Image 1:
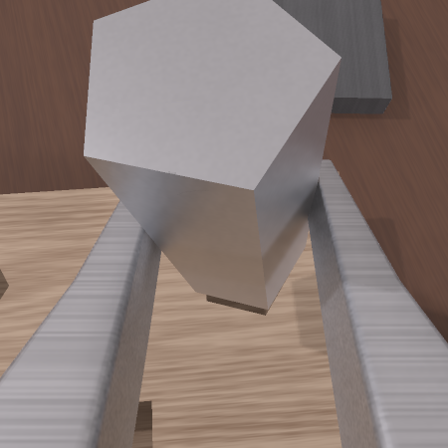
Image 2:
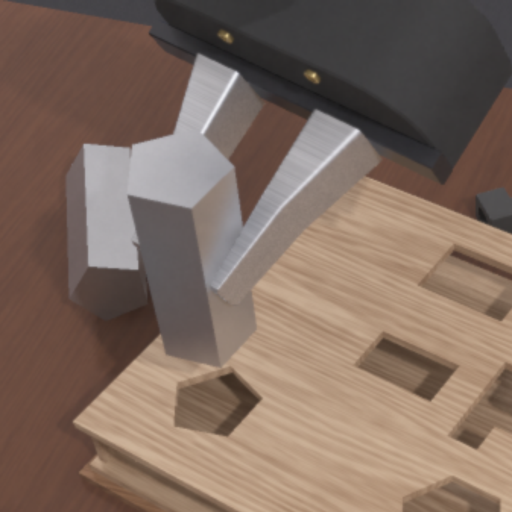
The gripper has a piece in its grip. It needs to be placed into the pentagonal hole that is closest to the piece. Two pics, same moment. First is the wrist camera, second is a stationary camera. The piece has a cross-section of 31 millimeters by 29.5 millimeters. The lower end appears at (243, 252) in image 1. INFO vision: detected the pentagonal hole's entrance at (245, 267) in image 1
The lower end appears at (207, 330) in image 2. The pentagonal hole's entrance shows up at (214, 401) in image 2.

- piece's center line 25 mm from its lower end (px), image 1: (236, 219)
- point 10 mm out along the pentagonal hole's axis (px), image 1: (246, 261)
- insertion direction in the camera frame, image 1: [-0.02, 0.34, 0.94]
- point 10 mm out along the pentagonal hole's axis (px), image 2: (209, 383)
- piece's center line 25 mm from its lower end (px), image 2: (198, 282)
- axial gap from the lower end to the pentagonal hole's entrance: 35.1 mm
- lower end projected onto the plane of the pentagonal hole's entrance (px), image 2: (223, 398)
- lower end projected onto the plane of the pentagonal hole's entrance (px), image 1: (240, 276)
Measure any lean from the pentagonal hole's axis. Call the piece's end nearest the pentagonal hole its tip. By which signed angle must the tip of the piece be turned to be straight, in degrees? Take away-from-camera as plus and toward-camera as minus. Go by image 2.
-6°
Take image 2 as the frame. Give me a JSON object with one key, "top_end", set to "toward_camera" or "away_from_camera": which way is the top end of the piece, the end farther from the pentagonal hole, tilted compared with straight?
{"top_end": "toward_camera"}
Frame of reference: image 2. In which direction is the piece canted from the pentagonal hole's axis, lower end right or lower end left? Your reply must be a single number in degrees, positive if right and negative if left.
-1
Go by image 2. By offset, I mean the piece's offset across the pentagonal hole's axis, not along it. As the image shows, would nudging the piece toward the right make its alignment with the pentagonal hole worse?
Yes
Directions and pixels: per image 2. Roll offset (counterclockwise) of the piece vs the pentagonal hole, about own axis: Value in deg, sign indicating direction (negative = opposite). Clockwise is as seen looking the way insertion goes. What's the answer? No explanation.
-1
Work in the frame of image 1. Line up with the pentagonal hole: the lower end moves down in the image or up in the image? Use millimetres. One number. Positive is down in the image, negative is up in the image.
-2.9
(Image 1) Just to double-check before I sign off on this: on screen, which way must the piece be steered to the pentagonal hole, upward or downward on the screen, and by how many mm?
Upward, 2.9 mm
